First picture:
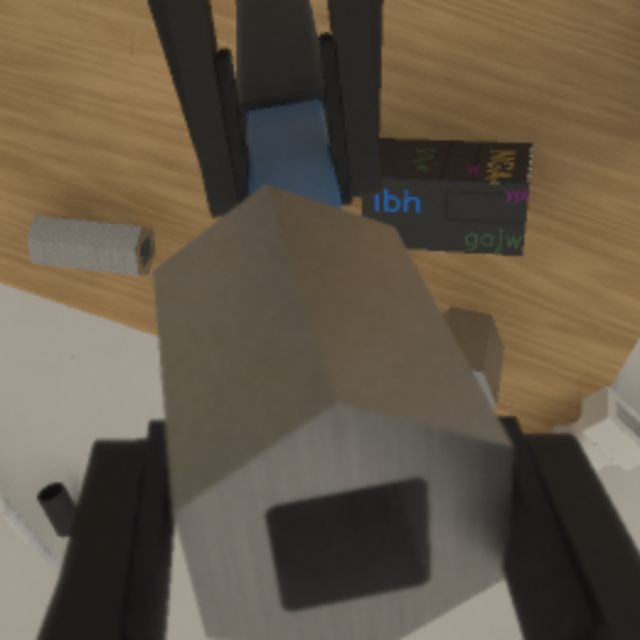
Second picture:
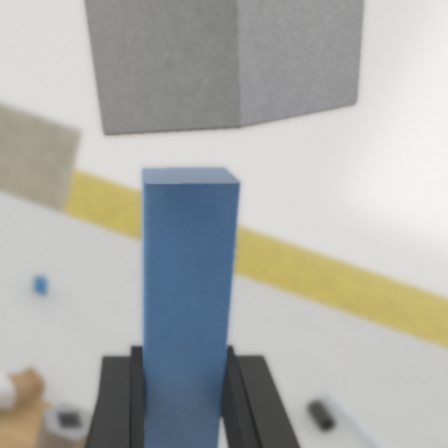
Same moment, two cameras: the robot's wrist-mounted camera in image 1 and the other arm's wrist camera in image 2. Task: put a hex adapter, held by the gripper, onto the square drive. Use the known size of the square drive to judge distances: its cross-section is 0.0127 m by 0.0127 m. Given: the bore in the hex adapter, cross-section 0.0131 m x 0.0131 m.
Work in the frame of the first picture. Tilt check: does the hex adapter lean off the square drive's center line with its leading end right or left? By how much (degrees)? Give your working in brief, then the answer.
Leading end at (282, 306)
30 mm back along its center line: (334, 487)
If it were straight, that would be at (296, 494)
The difference has a component of 39.0 px right
At about 11.37 px/mm, that's 39.0 / 11.37 = 3.4 mm
Its tail end leans asin(3.4 / 30) = 7° that way, so its leading end points left
Final answer: left, 7 degrees

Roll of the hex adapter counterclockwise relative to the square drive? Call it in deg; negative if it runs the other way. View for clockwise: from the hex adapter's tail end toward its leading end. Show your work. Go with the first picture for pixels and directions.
Across its leading end, its midline runs from (166, 327) to (397, 285)
Matched to the square drive, that would run from (167, 331) to (396, 281)
So it's rolled about 2° clockwise
Final answer: -2

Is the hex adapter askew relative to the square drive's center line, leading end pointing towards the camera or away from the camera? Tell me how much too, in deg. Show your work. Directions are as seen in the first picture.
If it were straight, the hex adapter would be seen about 34° from end-on
It's seen about 34° from end-on
Its tail end leans 34 - 34 = 0°
Final answer: 0 degrees

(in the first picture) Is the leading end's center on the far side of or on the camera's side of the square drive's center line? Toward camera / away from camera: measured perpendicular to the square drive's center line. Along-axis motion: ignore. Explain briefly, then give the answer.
The first picture: leading end at (282, 306), square drive at (309, 316)
The second picture: leading end at (219, 115), square drive at (187, 174)
Let g be the gap along the axis, d the offset away from the first picture's camera, and s the offset to the right in the first picture
s ≈ -3.1 mm
In the first picture it looks -1.5 mm out along the axis: 0.56 g + 0.83 d + 0.02 s = -1.5
In the second picture it looks 6.8 mm out along the axis: 0.98 g + 0.17 d - 0.01 s = 6.8
Solving: g = 8.2 mm, d = -7.2 mm
Final answer: camera's side

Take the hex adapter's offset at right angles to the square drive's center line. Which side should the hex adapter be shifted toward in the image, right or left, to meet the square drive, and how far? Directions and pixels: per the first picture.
Right, 3.1 mm

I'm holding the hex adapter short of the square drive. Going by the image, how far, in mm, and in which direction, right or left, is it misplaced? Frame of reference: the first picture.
3.1 mm, left
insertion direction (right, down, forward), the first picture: [-0.04, -0.61, 0.79]
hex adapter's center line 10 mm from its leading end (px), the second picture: (214, 18)
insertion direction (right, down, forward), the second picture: [0.00, 0.90, 0.44]
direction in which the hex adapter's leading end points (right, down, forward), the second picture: [0.12, 0.89, 0.44]
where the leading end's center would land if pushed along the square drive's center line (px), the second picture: (214, 185)
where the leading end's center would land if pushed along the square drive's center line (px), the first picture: (279, 268)

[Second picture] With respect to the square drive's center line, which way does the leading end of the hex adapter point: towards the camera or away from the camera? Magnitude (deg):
away, 1 degree

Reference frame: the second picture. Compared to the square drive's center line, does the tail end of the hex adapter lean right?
no
